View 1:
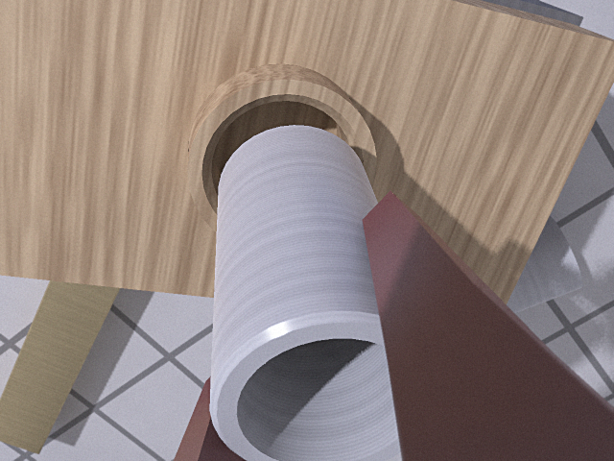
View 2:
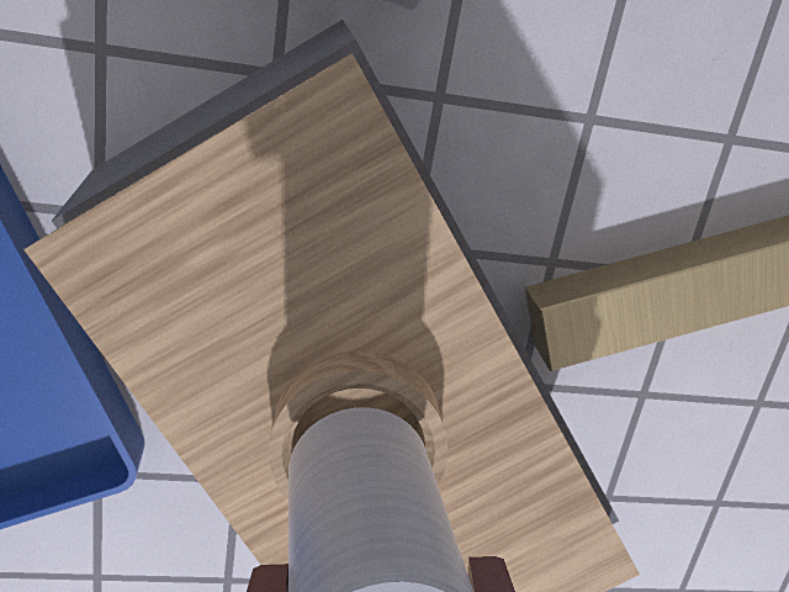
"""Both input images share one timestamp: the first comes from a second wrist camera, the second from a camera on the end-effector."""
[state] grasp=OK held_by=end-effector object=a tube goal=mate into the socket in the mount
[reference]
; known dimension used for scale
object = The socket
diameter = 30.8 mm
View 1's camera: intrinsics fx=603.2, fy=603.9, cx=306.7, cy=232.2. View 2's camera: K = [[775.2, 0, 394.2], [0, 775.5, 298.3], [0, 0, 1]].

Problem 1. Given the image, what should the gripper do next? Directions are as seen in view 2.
Tilt the tube's tail end 4° left, pivoting on its tip. Shift the tube 1.0 mm away from the camera. Then push it straight in.
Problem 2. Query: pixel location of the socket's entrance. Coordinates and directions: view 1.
[284, 173]
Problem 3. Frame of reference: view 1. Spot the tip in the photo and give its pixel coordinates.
[293, 195]
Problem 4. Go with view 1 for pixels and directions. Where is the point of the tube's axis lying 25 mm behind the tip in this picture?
[306, 268]
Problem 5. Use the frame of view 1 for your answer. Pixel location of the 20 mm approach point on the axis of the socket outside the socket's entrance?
[297, 218]
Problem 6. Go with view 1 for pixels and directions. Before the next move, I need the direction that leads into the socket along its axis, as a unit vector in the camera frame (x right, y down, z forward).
[-0.15, -0.50, 0.85]
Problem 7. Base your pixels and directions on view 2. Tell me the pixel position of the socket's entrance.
[358, 454]
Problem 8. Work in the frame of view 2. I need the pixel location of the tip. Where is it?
[359, 471]
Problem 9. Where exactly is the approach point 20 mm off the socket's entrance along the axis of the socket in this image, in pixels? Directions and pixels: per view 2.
[360, 503]
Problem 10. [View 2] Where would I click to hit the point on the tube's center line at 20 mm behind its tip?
[367, 525]
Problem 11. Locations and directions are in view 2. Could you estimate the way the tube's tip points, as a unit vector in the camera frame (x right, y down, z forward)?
[-0.13, -0.31, 0.94]
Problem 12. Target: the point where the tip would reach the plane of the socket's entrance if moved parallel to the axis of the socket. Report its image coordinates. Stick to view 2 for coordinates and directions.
[358, 450]
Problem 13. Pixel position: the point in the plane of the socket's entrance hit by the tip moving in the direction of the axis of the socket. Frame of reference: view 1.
[287, 176]
